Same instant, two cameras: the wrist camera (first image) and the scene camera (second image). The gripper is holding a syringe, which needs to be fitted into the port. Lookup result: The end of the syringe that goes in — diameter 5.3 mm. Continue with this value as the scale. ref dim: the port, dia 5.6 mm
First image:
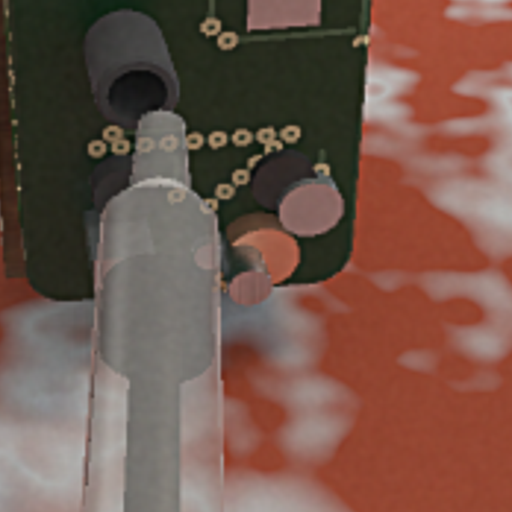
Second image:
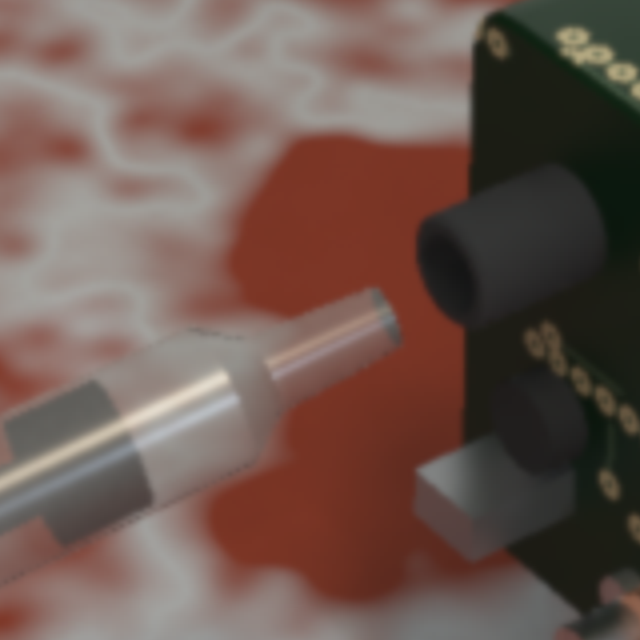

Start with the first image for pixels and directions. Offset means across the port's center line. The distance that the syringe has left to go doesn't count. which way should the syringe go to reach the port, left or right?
left

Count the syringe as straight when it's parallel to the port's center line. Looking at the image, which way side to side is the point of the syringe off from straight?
Right

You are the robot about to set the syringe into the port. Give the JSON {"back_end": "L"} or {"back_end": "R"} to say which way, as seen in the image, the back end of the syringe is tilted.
{"back_end": "L"}

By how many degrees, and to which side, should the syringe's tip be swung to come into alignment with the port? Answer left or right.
13 degrees, left

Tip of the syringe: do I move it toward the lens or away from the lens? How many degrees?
Away from the lens, 9°

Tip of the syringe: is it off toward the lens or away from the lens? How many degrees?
Toward the lens, 9°

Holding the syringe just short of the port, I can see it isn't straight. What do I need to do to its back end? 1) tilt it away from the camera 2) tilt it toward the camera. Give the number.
2
